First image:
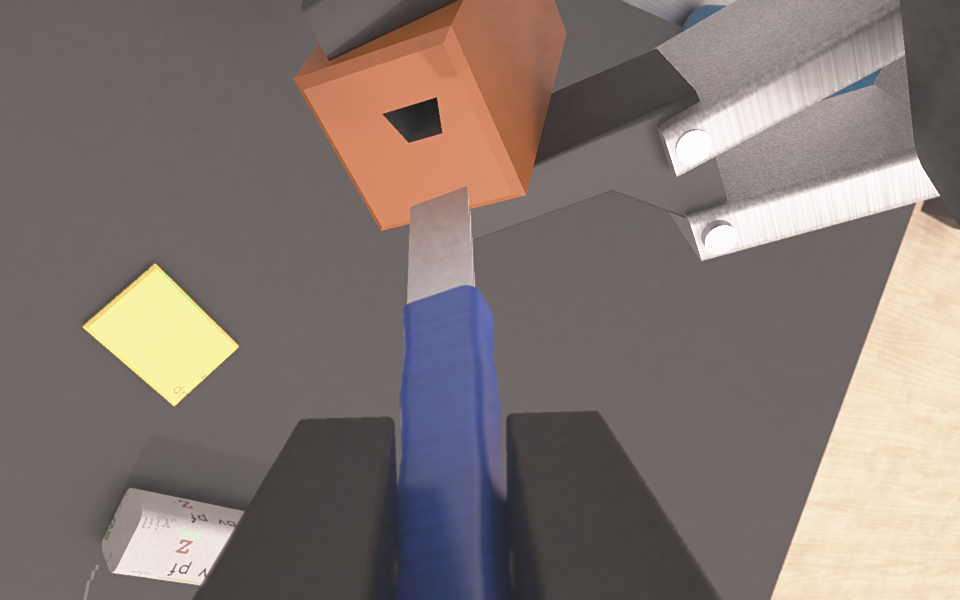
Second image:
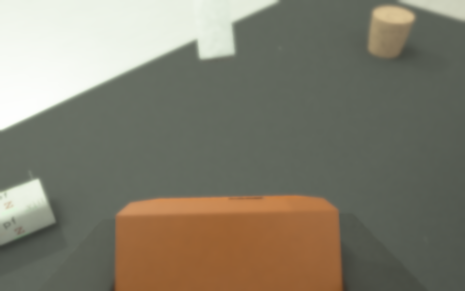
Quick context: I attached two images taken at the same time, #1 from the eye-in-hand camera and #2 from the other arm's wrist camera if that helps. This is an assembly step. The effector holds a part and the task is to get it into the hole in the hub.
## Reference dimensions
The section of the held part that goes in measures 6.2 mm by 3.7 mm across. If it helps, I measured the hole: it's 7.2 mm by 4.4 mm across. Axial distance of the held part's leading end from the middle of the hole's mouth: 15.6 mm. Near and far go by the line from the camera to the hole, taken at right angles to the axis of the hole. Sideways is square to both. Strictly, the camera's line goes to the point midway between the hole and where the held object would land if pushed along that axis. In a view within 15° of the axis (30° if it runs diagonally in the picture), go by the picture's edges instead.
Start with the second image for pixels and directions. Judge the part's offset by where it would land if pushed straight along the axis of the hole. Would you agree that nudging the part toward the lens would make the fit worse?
Yes

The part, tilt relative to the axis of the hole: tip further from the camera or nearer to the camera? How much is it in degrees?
12° further

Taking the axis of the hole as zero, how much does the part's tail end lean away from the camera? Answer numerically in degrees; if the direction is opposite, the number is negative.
-12

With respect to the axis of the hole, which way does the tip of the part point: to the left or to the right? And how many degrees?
5° right

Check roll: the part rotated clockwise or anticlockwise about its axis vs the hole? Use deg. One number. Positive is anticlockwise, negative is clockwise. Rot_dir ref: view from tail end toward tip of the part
-1
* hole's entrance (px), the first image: (417, 122)
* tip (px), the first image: (445, 209)
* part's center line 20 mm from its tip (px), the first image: (449, 349)
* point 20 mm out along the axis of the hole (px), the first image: (369, 224)
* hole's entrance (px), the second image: (246, 198)
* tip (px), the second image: (217, 59)
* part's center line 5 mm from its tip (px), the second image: (212, 13)
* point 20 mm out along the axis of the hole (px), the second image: (242, 39)
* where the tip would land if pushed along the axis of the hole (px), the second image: (220, 200)
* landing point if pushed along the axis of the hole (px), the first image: (474, 131)

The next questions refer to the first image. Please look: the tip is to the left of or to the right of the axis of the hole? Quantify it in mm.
6 mm right

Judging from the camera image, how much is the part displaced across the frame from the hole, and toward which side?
6 mm toward the right
